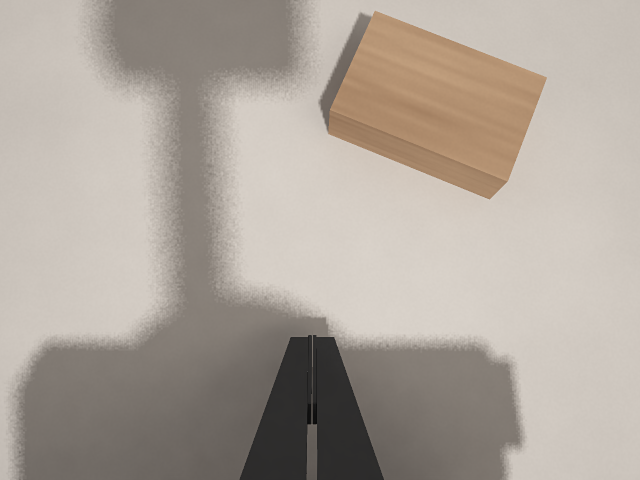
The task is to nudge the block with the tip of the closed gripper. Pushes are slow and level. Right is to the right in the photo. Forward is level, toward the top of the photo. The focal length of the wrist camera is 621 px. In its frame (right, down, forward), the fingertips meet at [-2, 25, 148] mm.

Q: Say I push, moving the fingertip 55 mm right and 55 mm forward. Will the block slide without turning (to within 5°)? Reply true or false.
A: false

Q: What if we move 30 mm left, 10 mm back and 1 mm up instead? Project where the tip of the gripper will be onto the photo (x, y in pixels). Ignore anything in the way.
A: [181, 389]
